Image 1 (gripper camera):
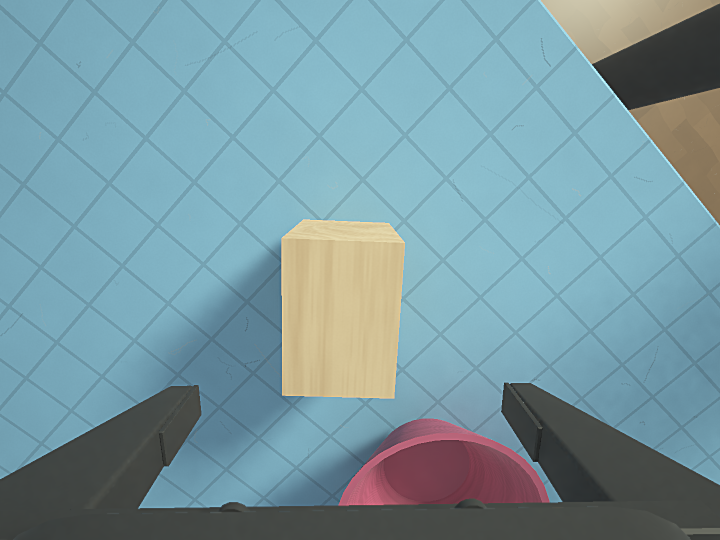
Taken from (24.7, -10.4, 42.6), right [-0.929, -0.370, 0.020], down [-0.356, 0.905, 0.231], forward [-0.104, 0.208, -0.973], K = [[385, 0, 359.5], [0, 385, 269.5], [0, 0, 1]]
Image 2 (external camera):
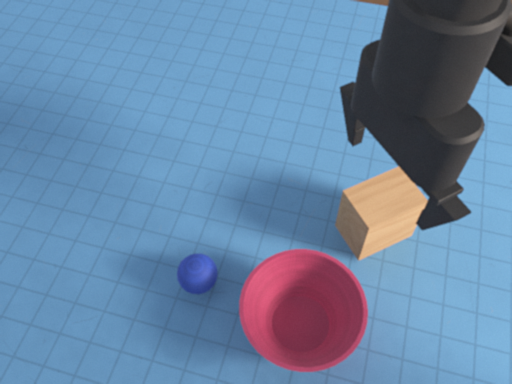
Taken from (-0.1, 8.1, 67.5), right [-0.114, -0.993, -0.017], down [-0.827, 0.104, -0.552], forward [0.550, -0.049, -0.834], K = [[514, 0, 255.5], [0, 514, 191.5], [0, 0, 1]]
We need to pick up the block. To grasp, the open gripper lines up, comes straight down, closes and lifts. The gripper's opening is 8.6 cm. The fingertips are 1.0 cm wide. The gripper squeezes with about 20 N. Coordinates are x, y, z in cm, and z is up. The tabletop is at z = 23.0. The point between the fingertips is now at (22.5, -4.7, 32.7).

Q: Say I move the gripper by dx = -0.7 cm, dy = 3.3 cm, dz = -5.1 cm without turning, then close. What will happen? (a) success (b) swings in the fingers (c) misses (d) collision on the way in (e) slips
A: c

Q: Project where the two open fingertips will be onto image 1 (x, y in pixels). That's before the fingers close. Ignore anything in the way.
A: (239, 403) and (438, 402)

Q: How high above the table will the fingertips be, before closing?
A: 4.7 cm

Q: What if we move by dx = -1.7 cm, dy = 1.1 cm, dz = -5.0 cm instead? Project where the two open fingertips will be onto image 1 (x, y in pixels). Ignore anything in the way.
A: (278, 369) and (481, 367)

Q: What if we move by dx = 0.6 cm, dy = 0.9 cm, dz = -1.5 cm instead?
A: (192, 391) and (456, 388)
